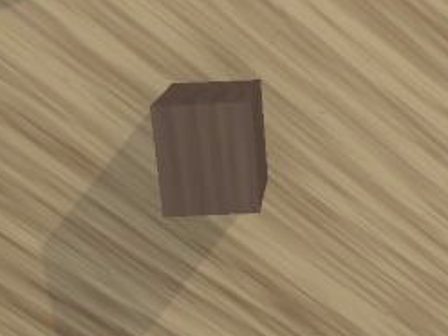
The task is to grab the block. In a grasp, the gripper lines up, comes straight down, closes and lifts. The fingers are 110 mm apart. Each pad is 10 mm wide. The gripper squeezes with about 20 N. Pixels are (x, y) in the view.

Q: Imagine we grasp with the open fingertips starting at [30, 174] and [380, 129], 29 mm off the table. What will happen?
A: It's held firmly, and lifts cleanly.
